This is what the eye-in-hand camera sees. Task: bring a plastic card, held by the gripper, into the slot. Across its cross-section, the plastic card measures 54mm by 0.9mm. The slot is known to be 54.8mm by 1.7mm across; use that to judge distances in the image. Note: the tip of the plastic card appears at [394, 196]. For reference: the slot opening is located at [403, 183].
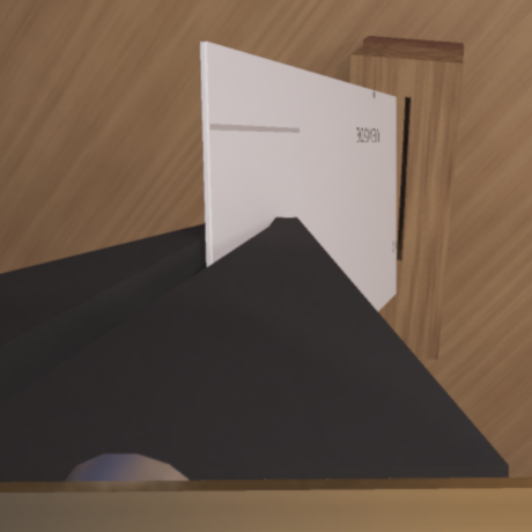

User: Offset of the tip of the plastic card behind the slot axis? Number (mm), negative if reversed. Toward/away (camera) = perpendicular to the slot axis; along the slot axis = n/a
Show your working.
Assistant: Leading end at [394, 196], slot at [403, 183]
Gap along the axis ≈ 22.5 mm
Pushed straight in, it lands at [400, 170]
Its miss has a component of 12.2 px toward the viewer
Scale that way ≈ 3.01 px/mm
Offset = 12.2 / 3.01 = 4.1 mm
So: -4.1

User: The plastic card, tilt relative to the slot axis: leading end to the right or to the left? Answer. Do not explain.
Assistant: right

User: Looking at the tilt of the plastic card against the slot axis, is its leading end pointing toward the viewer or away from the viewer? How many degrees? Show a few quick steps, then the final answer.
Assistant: Leading end at [394, 196]
50 mm back along its center line: [323, 222]
If it were straight, that would be at [372, 290]
The difference has a component of 49.1 px toward the viewer
At about 4.74 px/mm, that's 49.1 / 4.74 = 10.4 mm
Its rear end leans asin(10.4 / 50) = 12° that way, so its leading end points away from the viewer
So: 12° away

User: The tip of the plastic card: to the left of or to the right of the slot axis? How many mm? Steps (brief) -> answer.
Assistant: Leading end at [394, 196], slot at [403, 183]
Gap along the axis ≈ 22.5 mm
Pushed straight in, it lands at [400, 170]
Its miss has a component of 5.0 px to the left
Scale that way ≈ 3.2 px/mm
Offset = 5.0 / 3.2 = 1.6 mm
So: 1.6 mm left

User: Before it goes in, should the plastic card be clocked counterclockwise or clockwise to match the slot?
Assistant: clockwise

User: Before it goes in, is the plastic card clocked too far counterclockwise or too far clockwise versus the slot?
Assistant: counterclockwise

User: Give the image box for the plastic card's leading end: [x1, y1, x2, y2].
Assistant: [393, 102, 396, 288]

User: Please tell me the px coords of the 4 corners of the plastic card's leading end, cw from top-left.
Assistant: [393, 102], [396, 102], [396, 288], [393, 287]

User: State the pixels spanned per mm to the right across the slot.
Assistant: 3.2

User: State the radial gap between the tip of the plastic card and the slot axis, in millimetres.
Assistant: 4.4
